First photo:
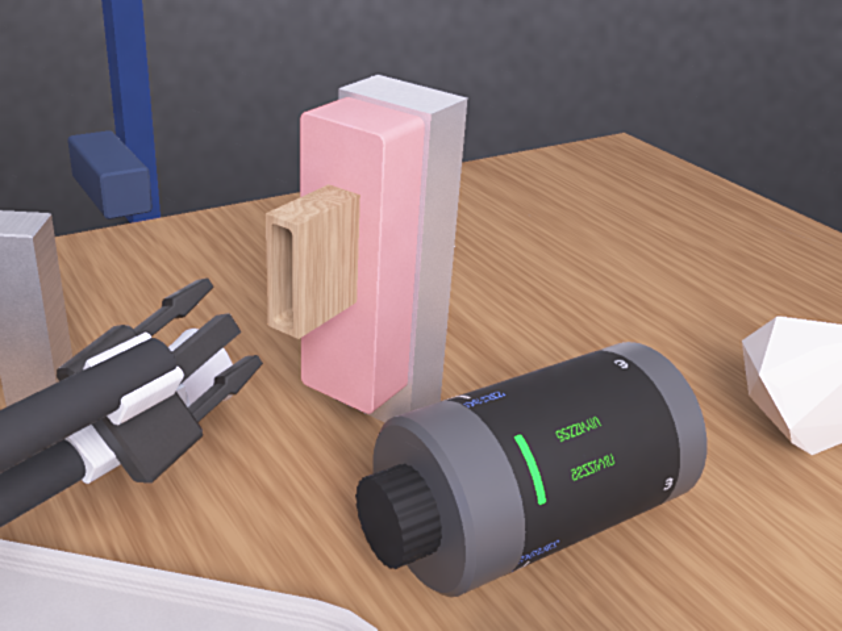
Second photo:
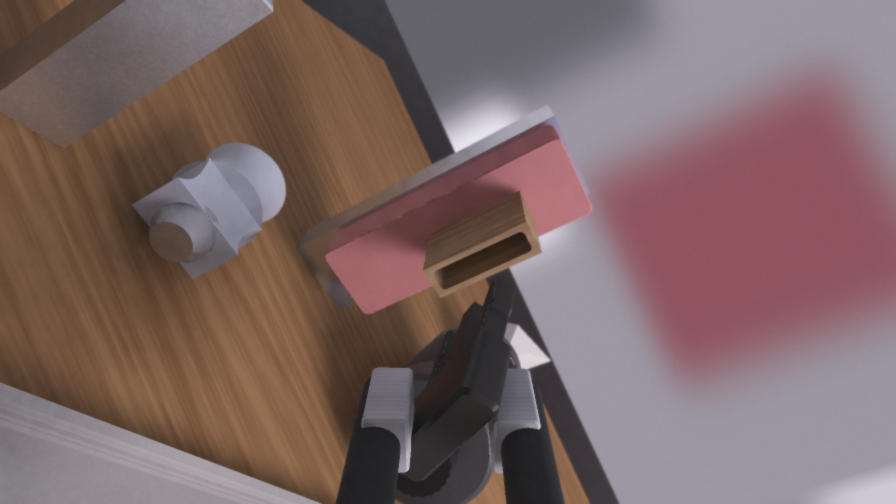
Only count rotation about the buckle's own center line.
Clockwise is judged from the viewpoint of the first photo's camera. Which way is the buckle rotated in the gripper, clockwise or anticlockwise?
clockwise
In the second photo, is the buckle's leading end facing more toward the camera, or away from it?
away
